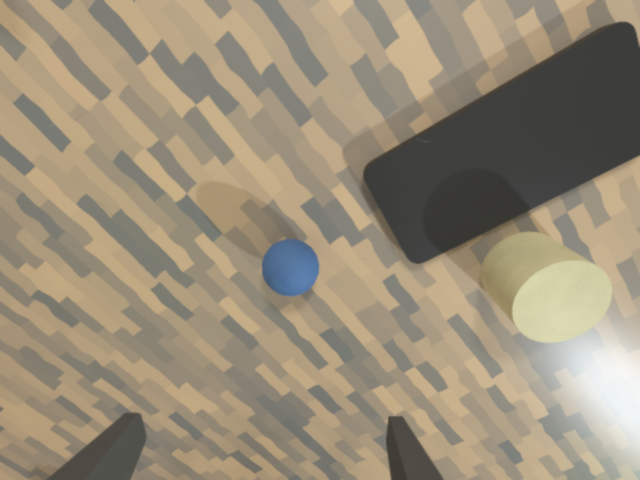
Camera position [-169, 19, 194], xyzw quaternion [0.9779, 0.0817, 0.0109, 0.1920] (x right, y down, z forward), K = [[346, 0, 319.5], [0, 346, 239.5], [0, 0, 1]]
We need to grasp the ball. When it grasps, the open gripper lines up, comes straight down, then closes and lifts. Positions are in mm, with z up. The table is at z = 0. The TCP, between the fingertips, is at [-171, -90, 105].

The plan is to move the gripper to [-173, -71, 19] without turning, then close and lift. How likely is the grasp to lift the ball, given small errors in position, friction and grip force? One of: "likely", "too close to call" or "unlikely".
likely

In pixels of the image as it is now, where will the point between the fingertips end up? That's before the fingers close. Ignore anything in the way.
[289, 267]

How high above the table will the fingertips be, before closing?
19 mm

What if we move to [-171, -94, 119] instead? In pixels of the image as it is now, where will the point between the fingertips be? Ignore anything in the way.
[257, 472]

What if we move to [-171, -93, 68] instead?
[277, 360]

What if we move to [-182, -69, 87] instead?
[250, 339]

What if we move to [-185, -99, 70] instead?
[245, 368]

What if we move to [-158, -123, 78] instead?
[295, 430]
